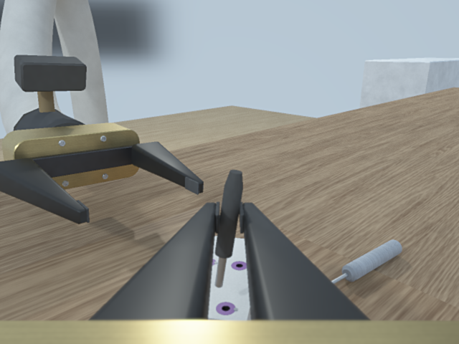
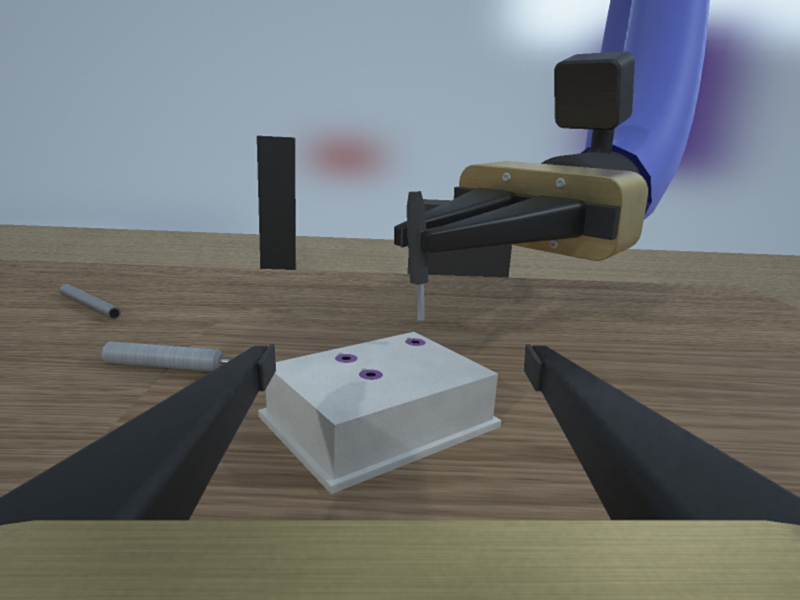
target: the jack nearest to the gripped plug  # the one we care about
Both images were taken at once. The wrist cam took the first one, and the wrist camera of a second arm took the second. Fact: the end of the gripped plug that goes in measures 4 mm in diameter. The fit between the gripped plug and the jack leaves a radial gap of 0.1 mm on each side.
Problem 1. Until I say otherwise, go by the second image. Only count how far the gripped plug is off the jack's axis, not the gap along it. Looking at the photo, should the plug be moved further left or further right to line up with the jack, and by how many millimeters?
Further left, 2.0 mm

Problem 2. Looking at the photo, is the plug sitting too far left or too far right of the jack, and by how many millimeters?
Too far right, 2.0 mm

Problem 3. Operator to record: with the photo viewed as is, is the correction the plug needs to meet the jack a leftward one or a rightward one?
Leftward

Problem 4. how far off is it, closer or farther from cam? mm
closer, 3.1 mm

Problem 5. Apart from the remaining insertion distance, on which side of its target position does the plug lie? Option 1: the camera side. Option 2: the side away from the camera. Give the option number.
1

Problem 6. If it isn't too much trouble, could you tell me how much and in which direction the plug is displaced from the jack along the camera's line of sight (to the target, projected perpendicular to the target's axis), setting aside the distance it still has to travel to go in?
3.1 mm toward the camera

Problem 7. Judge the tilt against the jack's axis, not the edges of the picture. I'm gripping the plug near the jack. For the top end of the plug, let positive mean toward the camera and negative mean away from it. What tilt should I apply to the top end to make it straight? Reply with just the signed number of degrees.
5

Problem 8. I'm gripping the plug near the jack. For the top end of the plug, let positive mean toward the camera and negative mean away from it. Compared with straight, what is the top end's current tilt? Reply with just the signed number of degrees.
-5

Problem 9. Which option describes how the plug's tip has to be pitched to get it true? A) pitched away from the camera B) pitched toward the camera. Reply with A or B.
A

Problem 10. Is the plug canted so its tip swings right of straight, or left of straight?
Right
